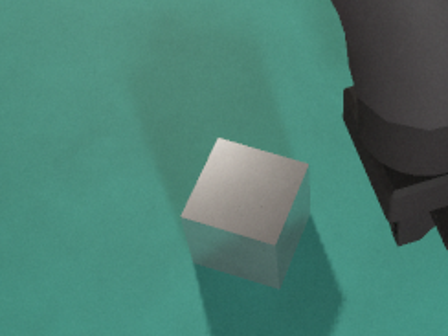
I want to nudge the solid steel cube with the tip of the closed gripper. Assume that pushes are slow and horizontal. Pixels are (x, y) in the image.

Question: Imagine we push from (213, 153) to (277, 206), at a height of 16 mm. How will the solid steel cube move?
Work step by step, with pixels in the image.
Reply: In the image, it goes mostly right.
The center of mass is at (249, 214). Projected to the push's height, it's at (250, 224).
The push's line passes above the center of mass.
Pushing right, above the center of mass, turns it clockwise.
Answer: It slides, and turns clockwise by about 40° (seen from above).
